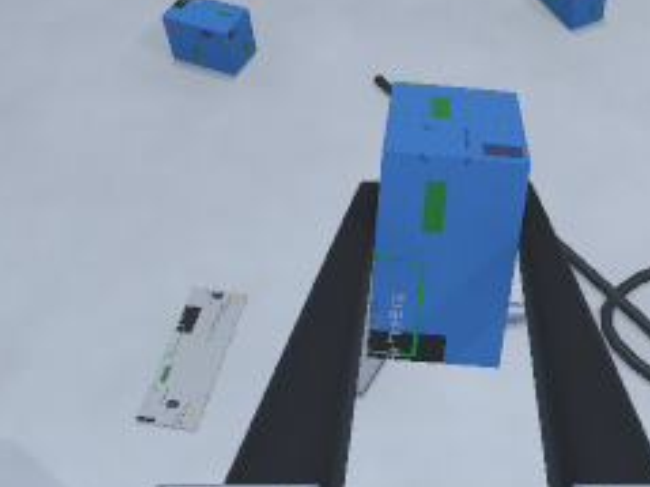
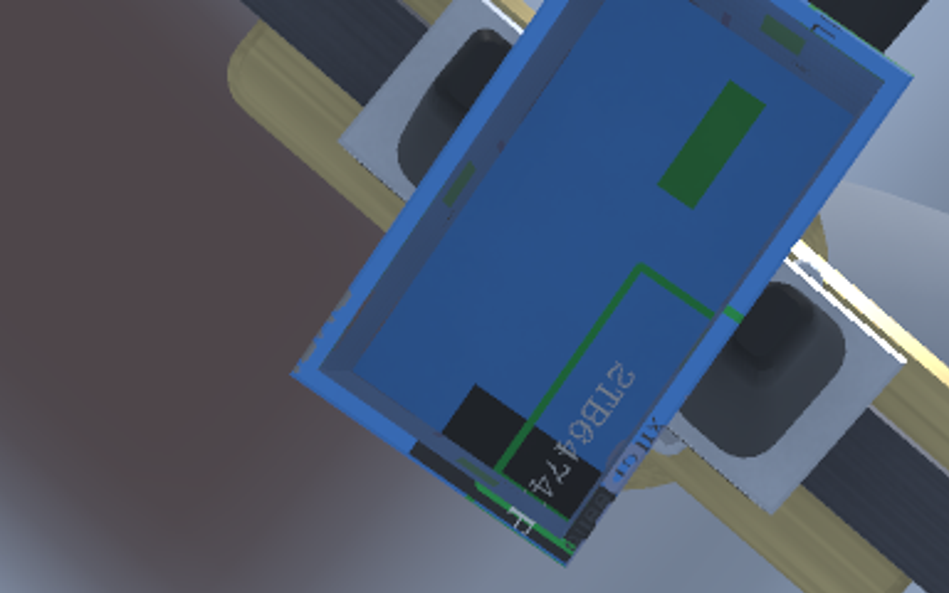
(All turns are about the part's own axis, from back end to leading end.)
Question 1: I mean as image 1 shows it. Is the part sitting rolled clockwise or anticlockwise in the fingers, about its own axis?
Clockwise
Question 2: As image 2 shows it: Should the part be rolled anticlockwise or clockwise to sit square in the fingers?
Clockwise
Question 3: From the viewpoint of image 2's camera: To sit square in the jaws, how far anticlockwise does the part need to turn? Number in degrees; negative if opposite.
-6
